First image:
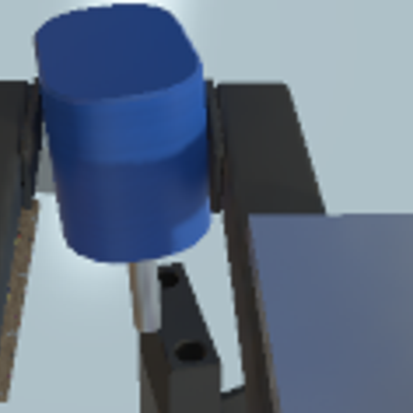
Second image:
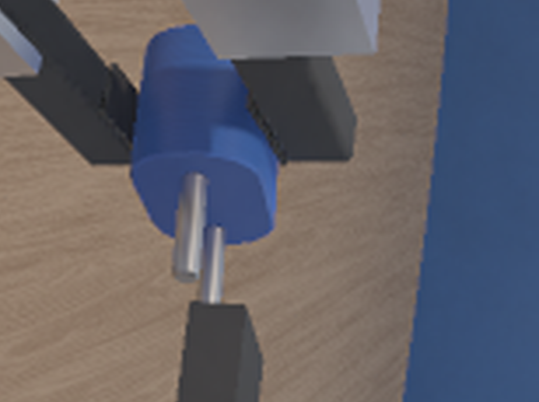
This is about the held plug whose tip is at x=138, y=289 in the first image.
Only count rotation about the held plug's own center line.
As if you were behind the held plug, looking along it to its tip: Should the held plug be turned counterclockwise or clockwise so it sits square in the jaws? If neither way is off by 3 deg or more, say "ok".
clockwise
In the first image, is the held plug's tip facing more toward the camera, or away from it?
away
